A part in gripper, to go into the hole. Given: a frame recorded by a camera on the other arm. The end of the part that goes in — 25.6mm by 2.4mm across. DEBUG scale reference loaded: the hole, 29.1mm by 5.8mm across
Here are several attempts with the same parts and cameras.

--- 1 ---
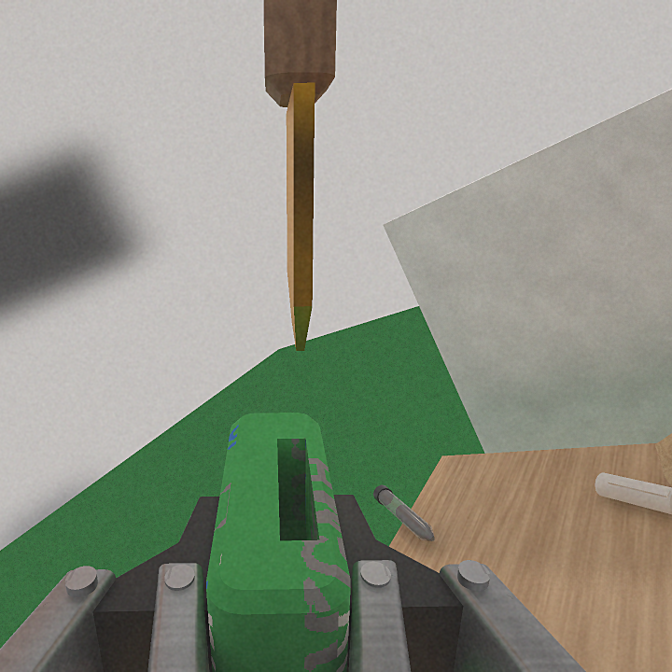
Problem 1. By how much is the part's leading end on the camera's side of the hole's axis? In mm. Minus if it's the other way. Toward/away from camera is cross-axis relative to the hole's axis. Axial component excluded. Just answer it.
0.0

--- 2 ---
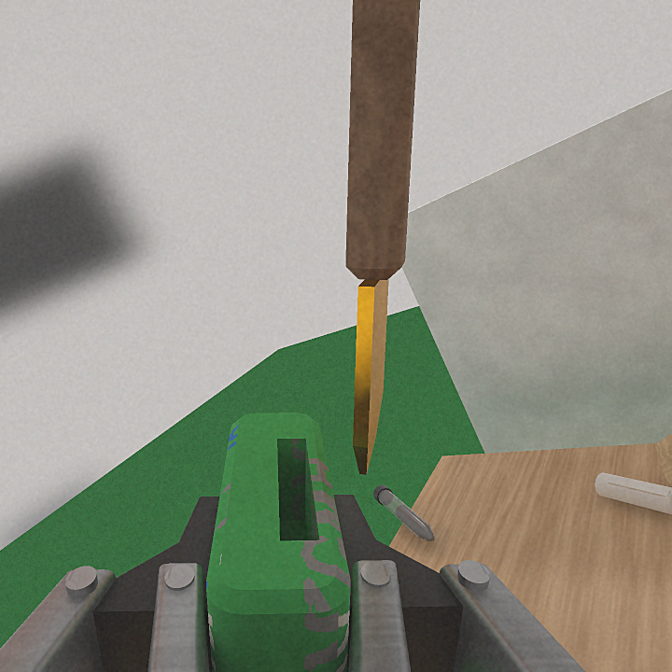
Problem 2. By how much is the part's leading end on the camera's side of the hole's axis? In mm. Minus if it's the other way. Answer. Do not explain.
-8.1

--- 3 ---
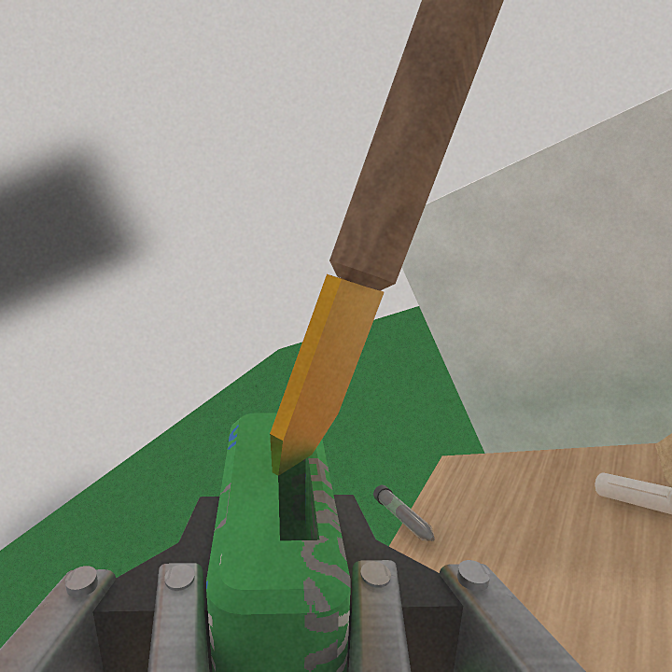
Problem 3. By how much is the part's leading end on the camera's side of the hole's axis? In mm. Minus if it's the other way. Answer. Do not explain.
-2.1

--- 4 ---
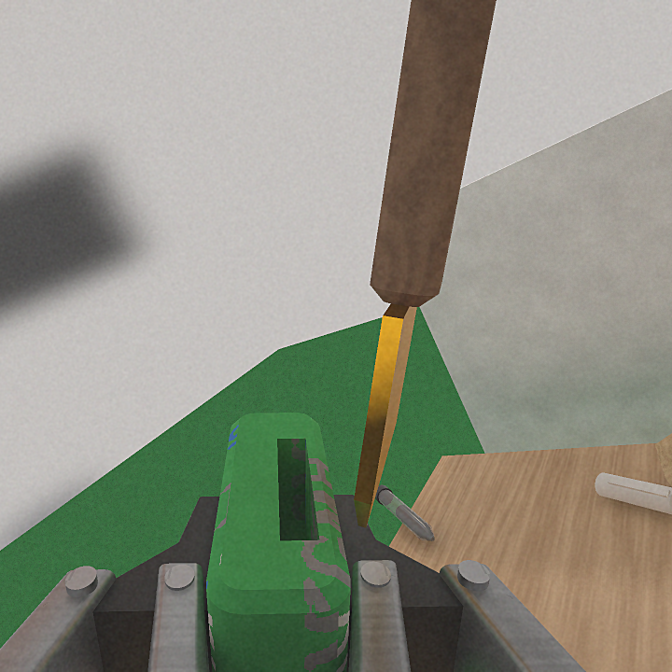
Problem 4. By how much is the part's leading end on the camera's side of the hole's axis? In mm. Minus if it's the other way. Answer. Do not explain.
5.0

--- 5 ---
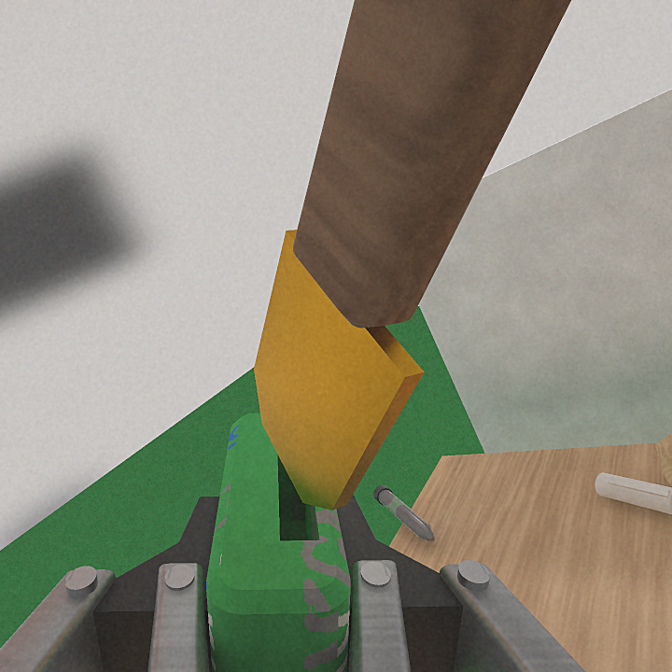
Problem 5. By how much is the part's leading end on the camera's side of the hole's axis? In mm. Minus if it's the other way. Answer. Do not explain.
6.7

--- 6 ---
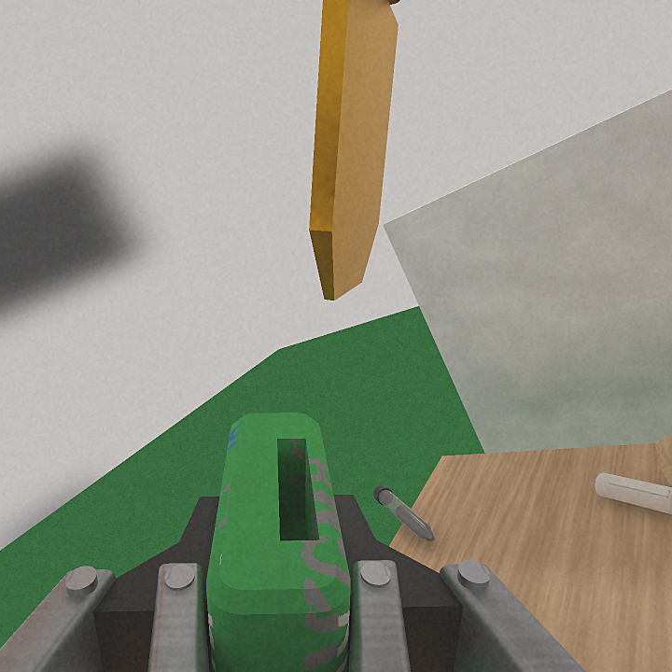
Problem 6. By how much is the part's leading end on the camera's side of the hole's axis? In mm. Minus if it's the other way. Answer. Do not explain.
11.4

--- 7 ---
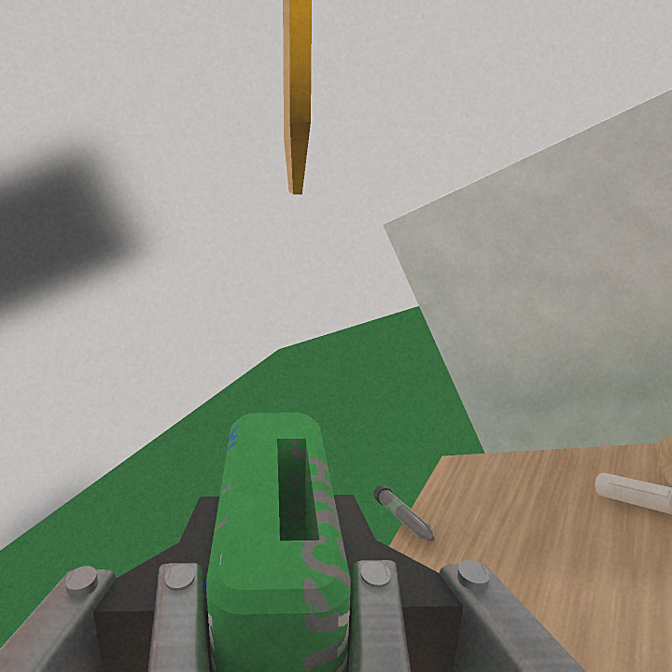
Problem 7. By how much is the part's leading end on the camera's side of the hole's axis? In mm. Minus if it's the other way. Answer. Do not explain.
0.0
